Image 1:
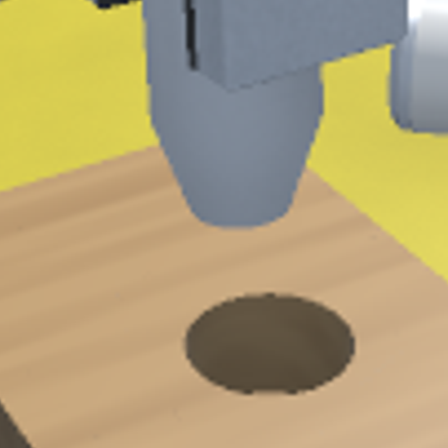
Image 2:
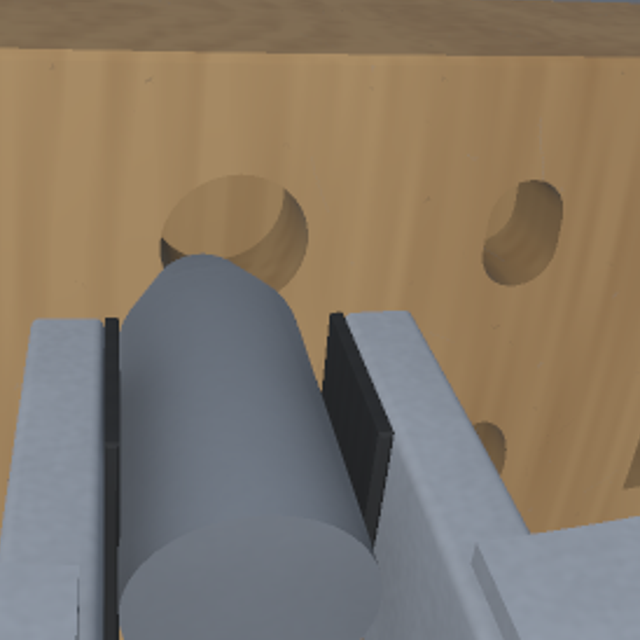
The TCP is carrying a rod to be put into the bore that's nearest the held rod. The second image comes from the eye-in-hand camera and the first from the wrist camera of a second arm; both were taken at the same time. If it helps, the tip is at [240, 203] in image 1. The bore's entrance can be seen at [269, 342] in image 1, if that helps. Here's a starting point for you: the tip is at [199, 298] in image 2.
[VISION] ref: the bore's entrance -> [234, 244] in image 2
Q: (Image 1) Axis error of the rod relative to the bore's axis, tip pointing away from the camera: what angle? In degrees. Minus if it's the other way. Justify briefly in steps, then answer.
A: If it were straight, the rod would be seen about 58° from end-on
It's seen about 61° from end-on
Its tail end leans 61 - 58 = 3° further from the camera, so its tip points nearer to the camera
So: -3
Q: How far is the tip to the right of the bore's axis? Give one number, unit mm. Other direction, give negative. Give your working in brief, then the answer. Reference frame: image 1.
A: Tip at [240, 203], bore at [269, 342]
Gap along the axis ≈ 11.8 mm
Pushed straight in, it lands at [243, 312]
Its miss has a component of 25.4 px to the left
Scale that way ≈ 11.07 px/mm
Offset = 25.4 / 11.07 = 2.3 mm
So: -2.3
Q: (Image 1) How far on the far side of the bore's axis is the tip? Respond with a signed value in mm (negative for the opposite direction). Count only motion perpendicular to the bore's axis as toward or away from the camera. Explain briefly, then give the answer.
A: Image 1: tip at [240, 203], bore at [269, 342]
Image 2: tip at [199, 298], bore at [234, 244]
Let g be the gap along the axis, d the offset away from image 1's camera, and s the offset to the right in image 1
s ≈ -2.3 mm
In image 1 it looks 12.2 mm out along the axis: 0.8 g + 0.6 d + 0.01 s = 12.2
In image 2 it looks 3.5 mm out along the axis: 0.47 g - 0.71 d - 0.53 s = 3.5
Solving: g = 11.8 mm, d = 4.6 mm
So: 4.6
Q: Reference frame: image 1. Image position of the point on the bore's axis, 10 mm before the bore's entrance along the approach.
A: [267, 249]
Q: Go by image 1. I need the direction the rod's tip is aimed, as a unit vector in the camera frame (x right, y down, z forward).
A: [0.08, 0.90, 0.43]
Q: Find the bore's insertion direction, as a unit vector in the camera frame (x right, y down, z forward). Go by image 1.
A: [0.07, 0.87, 0.48]
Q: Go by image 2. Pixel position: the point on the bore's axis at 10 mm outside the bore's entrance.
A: [253, 291]
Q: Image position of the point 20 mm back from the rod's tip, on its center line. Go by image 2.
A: [221, 428]
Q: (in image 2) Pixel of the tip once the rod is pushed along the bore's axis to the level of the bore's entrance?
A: [183, 241]
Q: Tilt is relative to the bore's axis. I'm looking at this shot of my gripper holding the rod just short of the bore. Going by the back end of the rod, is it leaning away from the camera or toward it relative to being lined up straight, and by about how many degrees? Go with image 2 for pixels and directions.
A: Toward the camera, 2°
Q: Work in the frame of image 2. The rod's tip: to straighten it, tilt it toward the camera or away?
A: Toward, by 2°.
